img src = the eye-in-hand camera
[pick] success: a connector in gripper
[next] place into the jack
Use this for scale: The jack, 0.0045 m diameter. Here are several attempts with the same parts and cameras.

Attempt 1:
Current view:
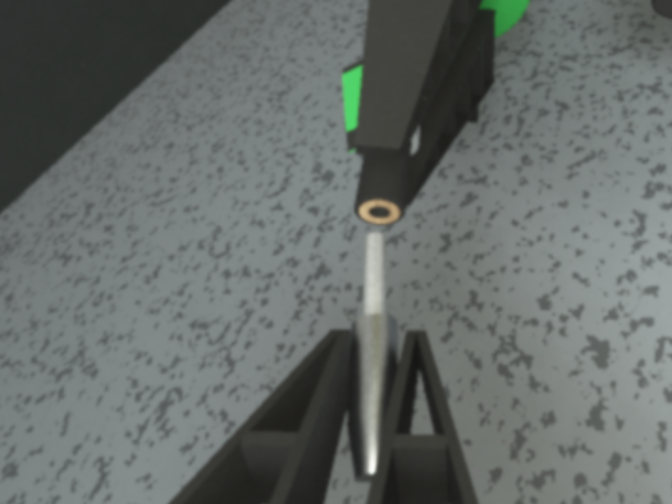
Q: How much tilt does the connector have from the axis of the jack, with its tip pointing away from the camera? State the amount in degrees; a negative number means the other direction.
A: 2

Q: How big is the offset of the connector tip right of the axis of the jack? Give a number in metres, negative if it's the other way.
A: -0.0002

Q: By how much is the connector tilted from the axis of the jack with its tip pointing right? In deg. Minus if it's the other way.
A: -6

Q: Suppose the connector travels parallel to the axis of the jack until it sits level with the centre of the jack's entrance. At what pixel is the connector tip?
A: (377, 219)

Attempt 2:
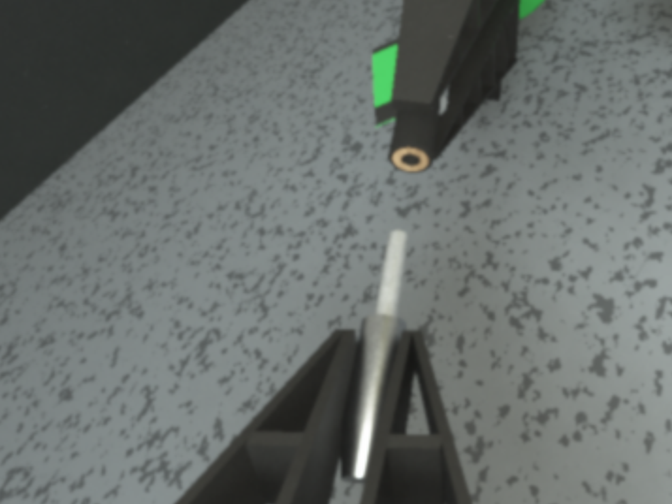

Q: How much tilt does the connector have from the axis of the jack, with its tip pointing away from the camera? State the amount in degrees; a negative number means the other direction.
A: 0

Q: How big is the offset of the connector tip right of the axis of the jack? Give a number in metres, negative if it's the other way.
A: 0.0002

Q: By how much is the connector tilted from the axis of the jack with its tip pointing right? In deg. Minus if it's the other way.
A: 0

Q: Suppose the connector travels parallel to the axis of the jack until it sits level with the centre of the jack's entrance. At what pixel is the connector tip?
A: (411, 159)

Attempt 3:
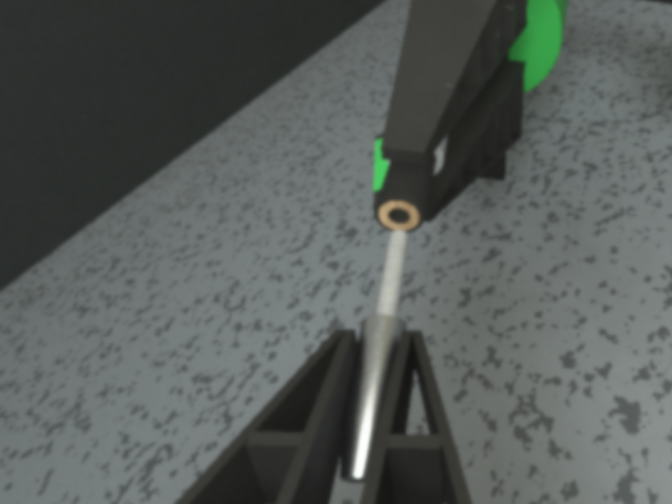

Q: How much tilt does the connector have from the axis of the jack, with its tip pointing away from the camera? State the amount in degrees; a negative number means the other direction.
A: -12

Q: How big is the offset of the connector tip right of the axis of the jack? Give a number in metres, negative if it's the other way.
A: 0.0010

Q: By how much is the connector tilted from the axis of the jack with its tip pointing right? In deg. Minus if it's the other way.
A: -4

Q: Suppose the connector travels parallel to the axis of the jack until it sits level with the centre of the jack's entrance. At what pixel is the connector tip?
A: (401, 226)

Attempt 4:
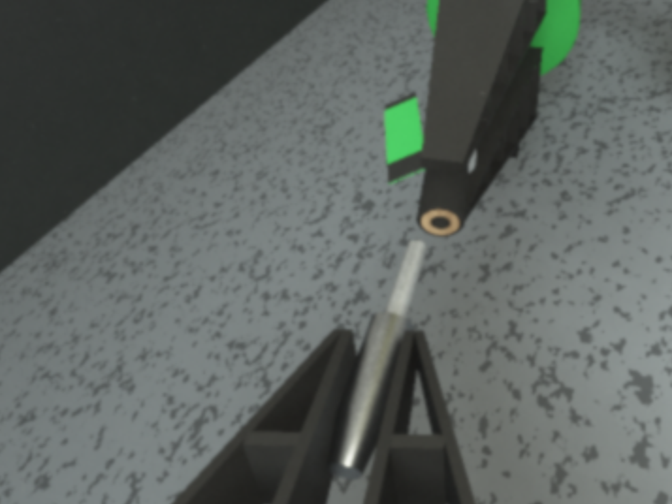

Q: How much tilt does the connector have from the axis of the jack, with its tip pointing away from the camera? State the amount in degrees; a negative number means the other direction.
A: 2

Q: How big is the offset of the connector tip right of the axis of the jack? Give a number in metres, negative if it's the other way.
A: -0.0039

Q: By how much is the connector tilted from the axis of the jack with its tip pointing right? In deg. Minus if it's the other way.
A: 7

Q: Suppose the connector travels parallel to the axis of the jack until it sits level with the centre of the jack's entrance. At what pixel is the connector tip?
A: (421, 222)

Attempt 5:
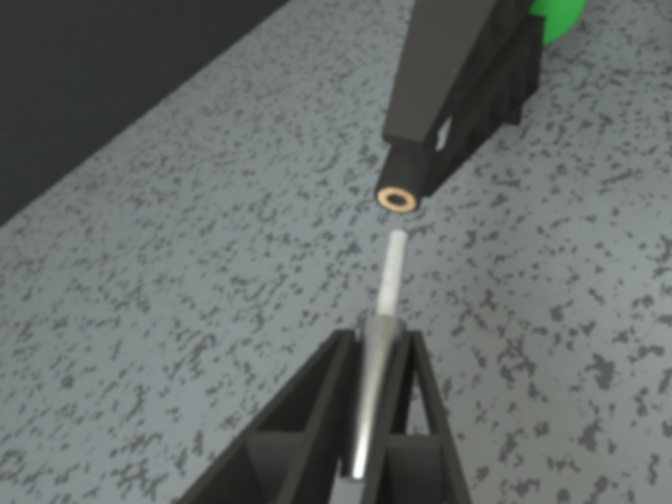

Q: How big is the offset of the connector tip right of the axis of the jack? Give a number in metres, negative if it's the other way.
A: 0.0026

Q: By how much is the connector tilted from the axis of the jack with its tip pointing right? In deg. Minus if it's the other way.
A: -6

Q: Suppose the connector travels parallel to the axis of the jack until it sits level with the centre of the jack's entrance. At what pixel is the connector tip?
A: (409, 201)

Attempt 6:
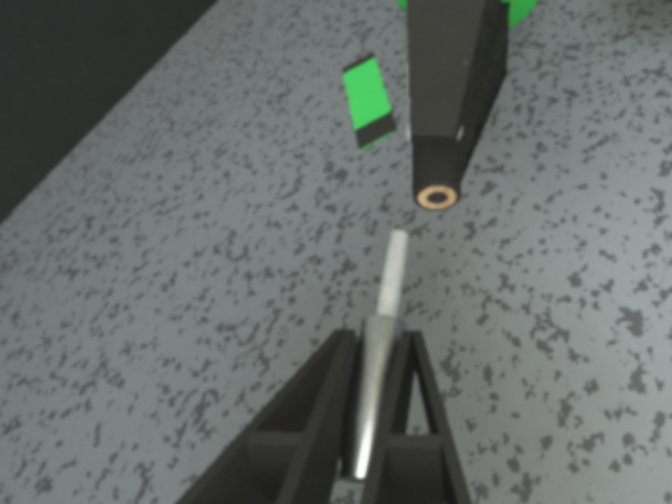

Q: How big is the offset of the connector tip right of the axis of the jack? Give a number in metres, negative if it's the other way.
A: -0.0077

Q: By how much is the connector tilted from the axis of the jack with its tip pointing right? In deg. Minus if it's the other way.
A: 8

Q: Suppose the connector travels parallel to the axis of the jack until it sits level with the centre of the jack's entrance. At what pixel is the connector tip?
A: (400, 200)

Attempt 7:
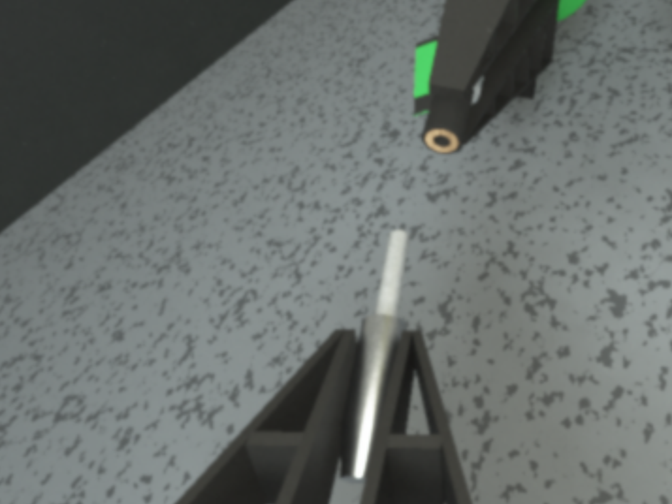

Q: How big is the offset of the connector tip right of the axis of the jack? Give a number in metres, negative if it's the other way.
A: -0.0034

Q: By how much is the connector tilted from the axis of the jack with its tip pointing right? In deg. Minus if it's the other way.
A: -6

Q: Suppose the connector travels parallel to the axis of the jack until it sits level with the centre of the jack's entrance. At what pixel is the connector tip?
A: (429, 130)

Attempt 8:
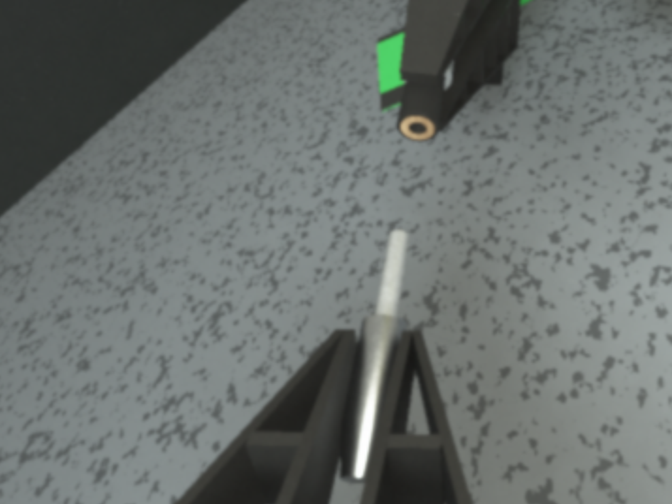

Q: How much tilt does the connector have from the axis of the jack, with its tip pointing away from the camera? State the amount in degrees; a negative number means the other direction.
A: 0

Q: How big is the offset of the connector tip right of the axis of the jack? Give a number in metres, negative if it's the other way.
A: 0.0000

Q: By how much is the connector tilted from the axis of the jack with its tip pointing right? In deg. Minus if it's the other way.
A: 0

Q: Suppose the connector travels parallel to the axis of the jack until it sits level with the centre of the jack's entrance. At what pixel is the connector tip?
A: (417, 128)
